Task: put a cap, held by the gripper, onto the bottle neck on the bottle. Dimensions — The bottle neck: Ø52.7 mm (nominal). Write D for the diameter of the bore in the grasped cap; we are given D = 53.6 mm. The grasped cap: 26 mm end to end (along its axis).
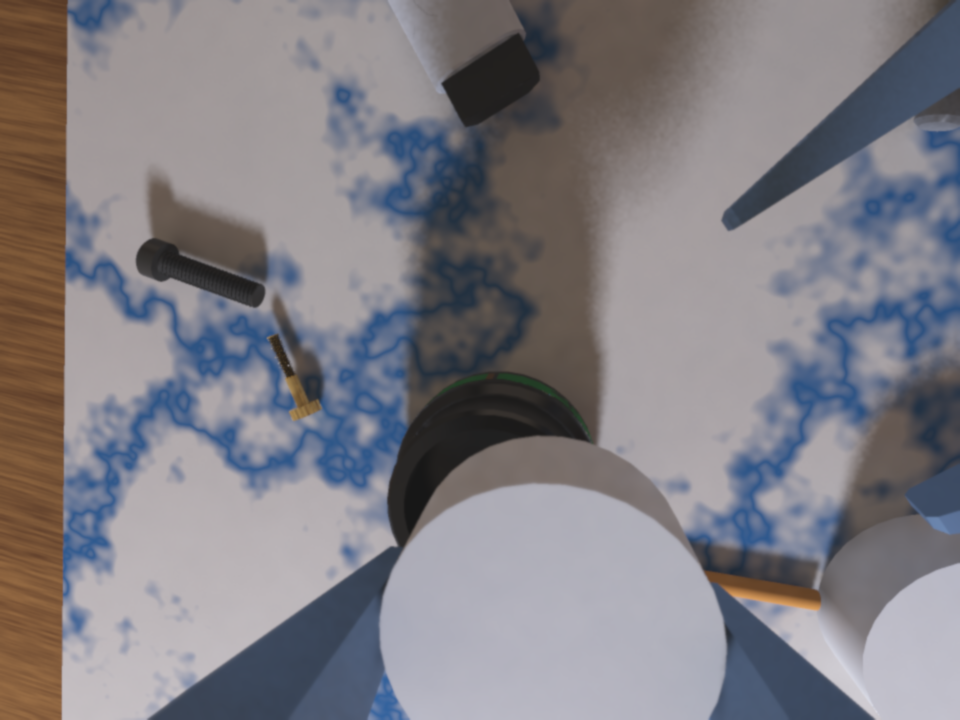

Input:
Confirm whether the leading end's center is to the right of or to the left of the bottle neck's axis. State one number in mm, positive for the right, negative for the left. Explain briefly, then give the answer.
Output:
Leading end at [547, 565], bottle neck at [487, 512]
Gap along the axis ≈ 20.9 mm
Pushed straight on, it lands at [547, 522]
Its miss has a component of 61.4 px to the right
Scale that way ≈ 4.02 px/mm
Offset = 61.4 / 4.02 = 15.3 mm
Answer: 15.3

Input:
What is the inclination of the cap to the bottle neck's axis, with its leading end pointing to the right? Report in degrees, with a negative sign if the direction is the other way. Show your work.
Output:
Leading end at [547, 565]
20 mm back along its center line: [546, 625]
If it were straight, that would be at [546, 625]
The difference has a component of 0.0 px to the right
At about 5.74 px/mm, that's 0.0 / 5.74 = 0.0 mm
Its back end leans asin(0.0 / 20) = 0° that way
Answer: 0

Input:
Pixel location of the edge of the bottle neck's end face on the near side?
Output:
[499, 415]

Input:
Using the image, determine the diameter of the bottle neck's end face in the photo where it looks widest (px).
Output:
201 px

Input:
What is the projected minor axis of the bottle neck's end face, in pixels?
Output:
186 px

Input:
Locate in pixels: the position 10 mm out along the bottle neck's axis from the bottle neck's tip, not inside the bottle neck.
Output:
[482, 530]
